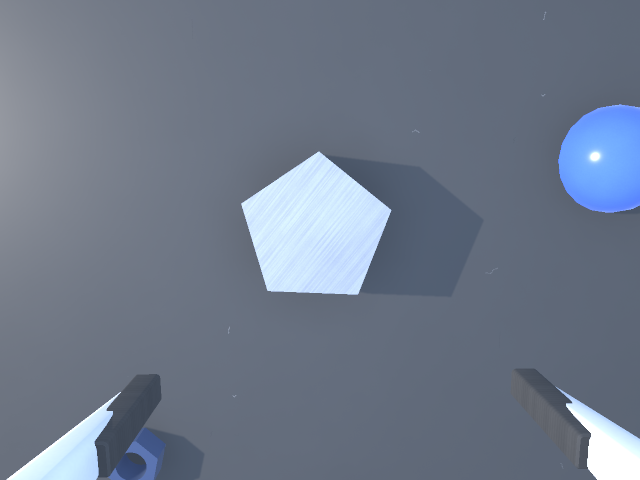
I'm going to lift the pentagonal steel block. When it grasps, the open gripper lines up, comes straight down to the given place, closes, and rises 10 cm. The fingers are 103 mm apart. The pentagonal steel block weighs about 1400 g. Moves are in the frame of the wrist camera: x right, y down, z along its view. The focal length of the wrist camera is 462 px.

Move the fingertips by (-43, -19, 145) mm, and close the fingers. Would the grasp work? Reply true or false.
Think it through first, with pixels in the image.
Open fingertips: (173, 279) and (342, 277)
Their height above the table: 21 mm
Way in: a finger hits the pentagonal steel block at (345, 277).
Answer: false

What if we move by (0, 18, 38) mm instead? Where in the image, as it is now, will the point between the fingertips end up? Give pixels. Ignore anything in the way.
(333, 400)

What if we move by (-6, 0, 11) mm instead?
(317, 373)

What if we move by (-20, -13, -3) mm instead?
(267, 342)

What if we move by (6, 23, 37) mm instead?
(348, 413)

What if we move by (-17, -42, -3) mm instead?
(279, 241)

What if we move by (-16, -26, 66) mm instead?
(293, 278)

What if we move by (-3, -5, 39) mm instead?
(324, 339)
